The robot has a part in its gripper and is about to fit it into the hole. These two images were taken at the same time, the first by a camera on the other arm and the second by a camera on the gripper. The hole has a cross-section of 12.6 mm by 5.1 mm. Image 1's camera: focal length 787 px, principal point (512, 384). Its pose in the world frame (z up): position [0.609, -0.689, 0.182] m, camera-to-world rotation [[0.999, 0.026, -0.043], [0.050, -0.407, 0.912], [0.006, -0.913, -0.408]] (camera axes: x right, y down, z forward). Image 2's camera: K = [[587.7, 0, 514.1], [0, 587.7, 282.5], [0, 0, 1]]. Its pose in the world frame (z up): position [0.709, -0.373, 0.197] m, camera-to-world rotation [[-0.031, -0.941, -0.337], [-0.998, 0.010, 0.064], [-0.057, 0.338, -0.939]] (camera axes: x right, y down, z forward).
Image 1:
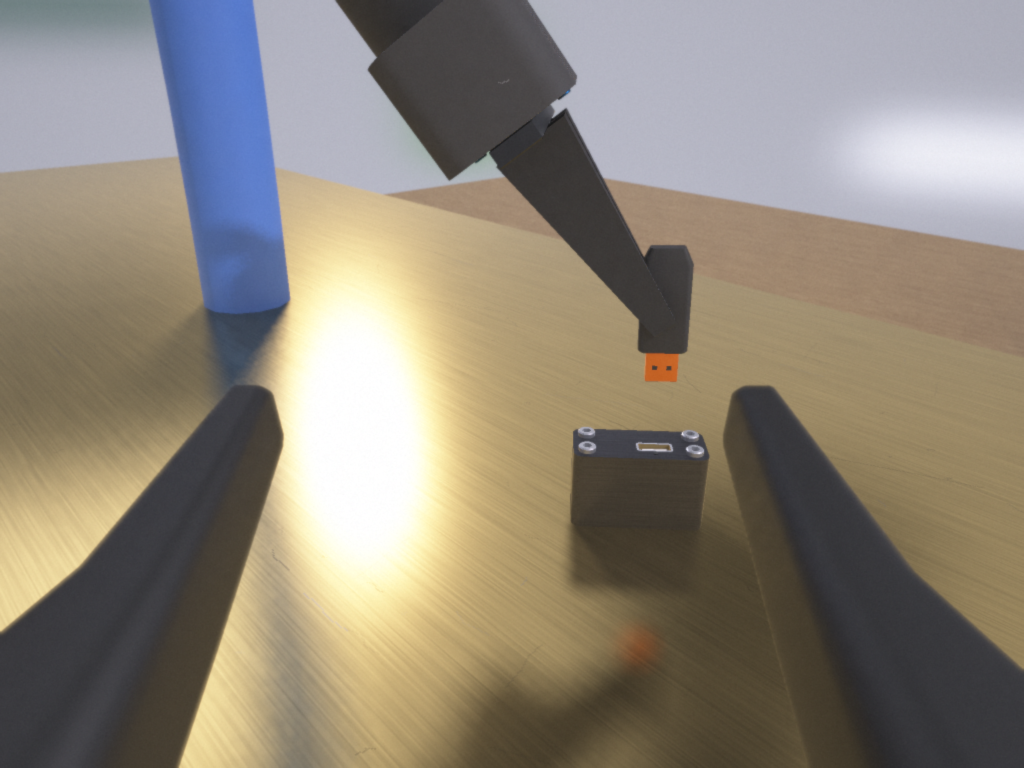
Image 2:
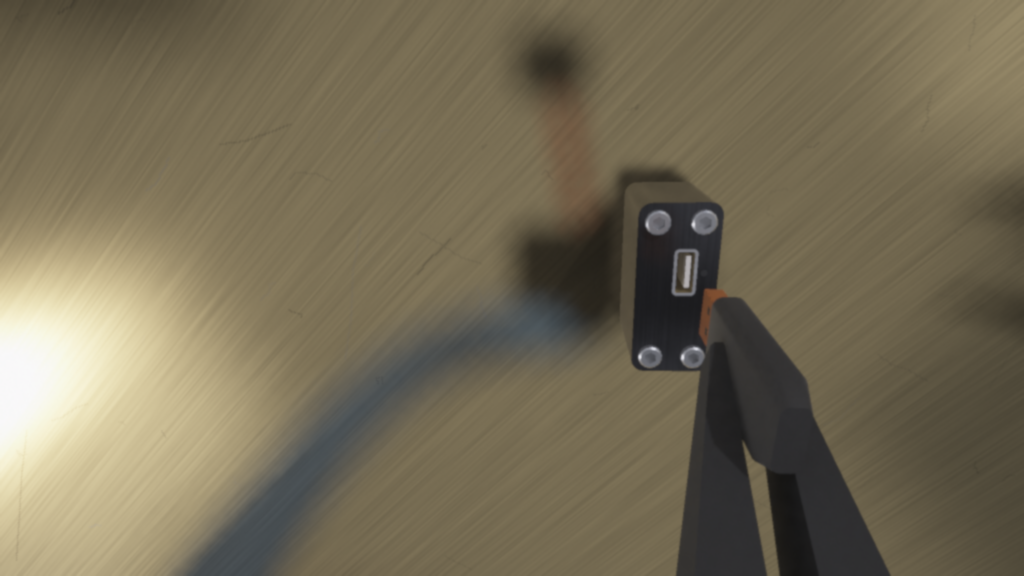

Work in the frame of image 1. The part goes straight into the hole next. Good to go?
Yes. It's lined up and straight, so slide it straight in.
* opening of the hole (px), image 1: (654, 447)
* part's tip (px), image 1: (660, 379)
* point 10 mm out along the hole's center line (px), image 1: (656, 424)
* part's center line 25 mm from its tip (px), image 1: (664, 317)
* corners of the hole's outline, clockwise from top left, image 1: (637, 443), (669, 444), (671, 450), (639, 449)
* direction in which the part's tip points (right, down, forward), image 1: [0.02, 0.91, 0.41]
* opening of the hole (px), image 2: (685, 272)
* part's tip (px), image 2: (710, 311)
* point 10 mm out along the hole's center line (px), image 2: (692, 284)
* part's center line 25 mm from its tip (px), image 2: (741, 361)
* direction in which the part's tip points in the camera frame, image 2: [0.06, -0.36, 0.93]
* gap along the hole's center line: 29.4 mm
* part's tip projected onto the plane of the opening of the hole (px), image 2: (684, 272)
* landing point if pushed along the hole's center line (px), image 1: (654, 447)
